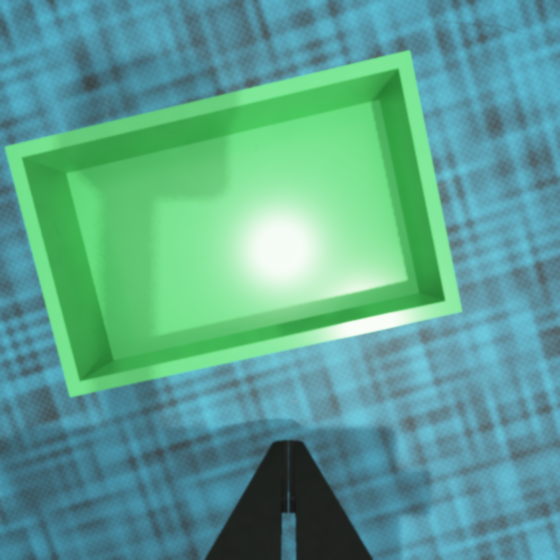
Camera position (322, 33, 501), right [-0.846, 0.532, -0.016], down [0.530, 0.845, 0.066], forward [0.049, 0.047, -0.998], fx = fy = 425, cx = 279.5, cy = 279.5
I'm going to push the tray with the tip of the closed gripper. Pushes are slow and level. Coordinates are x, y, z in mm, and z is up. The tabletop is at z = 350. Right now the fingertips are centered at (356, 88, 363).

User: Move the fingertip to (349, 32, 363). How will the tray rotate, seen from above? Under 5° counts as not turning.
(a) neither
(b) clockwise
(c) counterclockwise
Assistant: b
